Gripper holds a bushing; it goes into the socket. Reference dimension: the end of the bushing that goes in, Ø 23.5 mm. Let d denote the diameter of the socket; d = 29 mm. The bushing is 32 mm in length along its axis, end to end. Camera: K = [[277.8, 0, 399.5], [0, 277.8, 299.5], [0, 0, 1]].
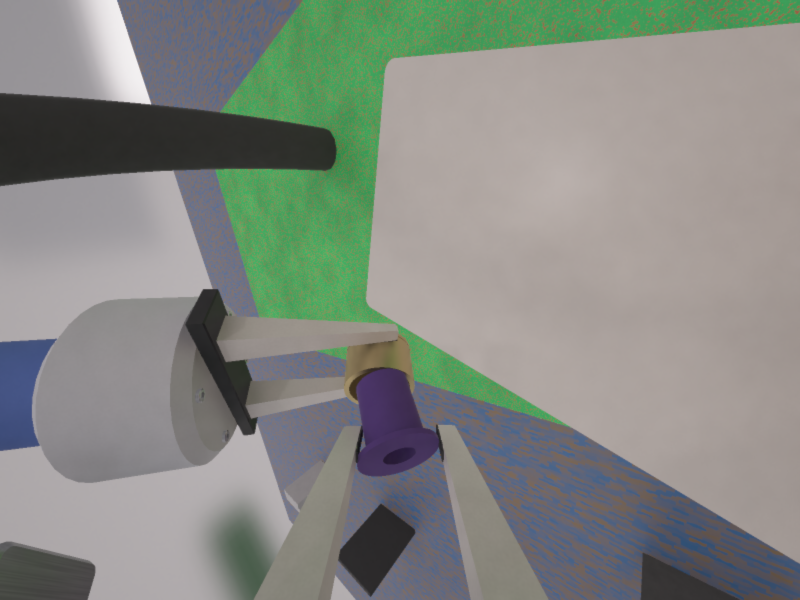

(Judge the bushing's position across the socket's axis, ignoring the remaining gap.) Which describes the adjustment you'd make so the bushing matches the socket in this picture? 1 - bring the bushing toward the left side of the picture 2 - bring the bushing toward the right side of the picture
1
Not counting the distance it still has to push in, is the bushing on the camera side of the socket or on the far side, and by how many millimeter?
On the camera side, 6.3 mm.
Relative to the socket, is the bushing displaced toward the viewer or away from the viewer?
Toward the viewer
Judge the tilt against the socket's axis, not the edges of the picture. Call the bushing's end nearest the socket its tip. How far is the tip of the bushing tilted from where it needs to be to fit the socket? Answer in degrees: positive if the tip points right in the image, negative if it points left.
-10°
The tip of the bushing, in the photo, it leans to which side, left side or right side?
left
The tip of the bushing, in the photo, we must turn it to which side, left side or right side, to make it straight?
right
